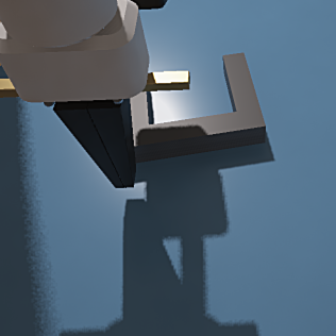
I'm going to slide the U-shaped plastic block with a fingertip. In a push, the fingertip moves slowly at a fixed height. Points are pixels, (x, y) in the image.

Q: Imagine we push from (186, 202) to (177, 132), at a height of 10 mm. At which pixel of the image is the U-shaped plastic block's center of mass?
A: (192, 112)

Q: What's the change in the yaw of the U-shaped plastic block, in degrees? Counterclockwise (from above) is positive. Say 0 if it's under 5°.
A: -11
